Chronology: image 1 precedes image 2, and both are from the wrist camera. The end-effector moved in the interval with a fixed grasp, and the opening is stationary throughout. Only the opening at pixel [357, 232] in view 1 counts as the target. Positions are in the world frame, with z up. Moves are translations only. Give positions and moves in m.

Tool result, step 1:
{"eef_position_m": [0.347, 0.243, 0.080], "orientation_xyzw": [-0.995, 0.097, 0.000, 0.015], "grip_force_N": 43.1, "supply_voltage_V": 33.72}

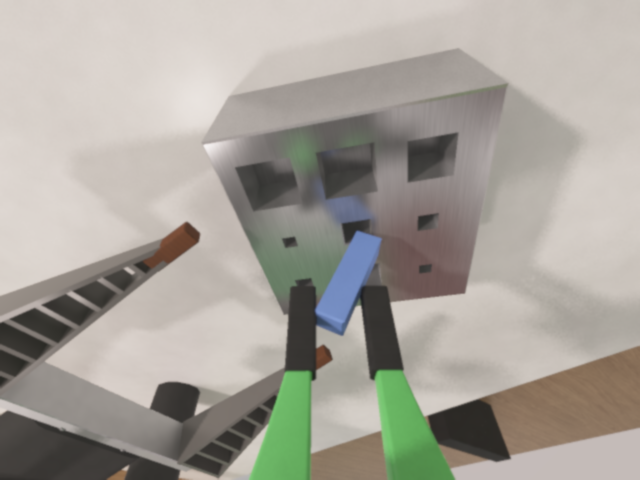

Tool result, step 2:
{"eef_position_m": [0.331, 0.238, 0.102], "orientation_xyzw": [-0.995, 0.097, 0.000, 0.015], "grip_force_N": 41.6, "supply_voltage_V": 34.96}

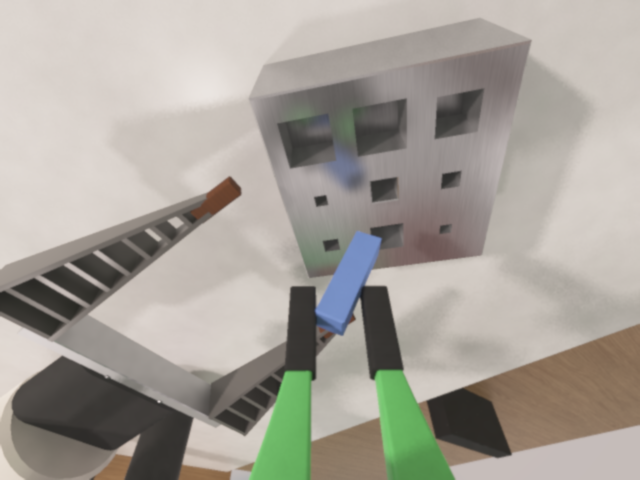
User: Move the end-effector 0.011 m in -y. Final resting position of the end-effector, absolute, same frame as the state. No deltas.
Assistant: [0.331, 0.227, 0.102]

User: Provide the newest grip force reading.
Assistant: 41.6 N

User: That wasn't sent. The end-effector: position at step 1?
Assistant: [0.347, 0.243, 0.080]
